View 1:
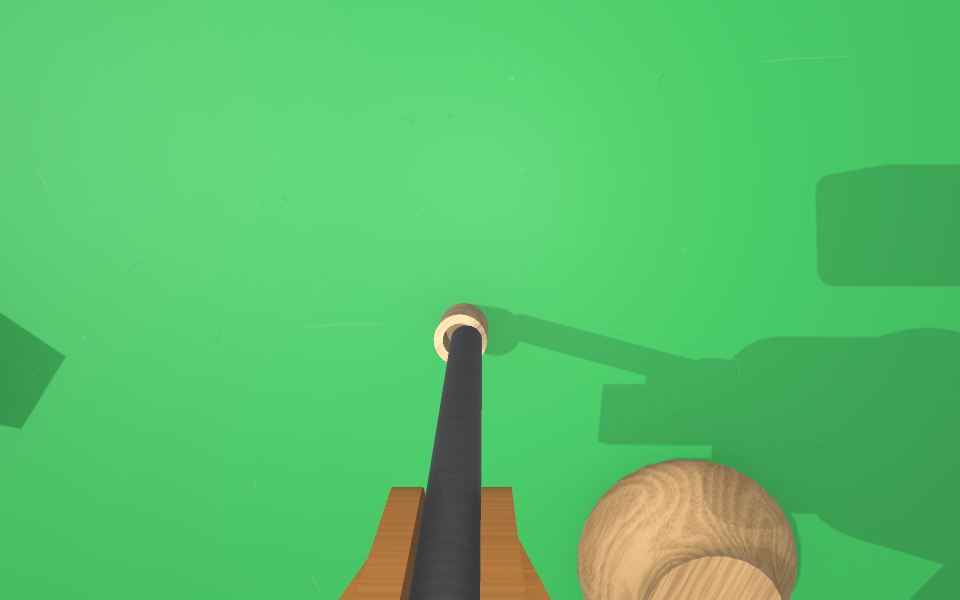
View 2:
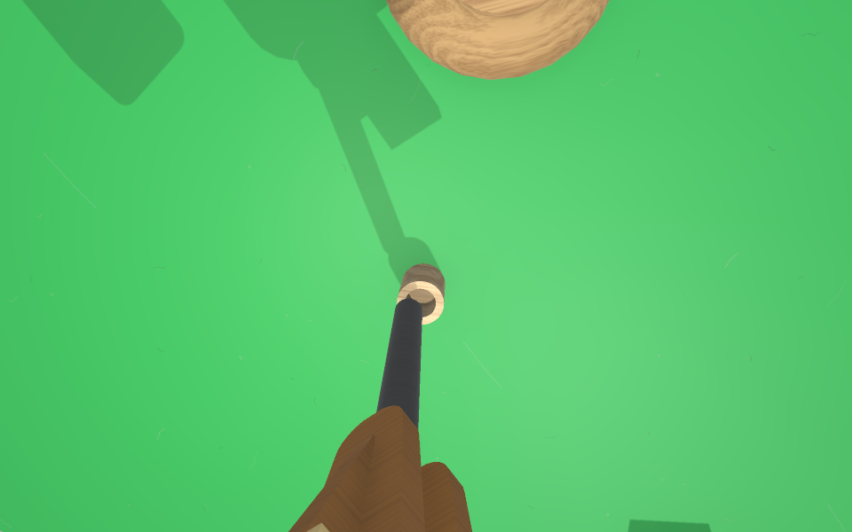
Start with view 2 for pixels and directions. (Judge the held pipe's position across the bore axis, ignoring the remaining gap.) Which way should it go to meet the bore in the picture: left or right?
Right
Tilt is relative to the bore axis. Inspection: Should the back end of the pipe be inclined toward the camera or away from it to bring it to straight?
The back end should be inclined 4.3° away from the camera.
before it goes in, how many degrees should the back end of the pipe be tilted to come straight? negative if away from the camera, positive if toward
-4.3°
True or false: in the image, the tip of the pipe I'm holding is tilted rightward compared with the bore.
False
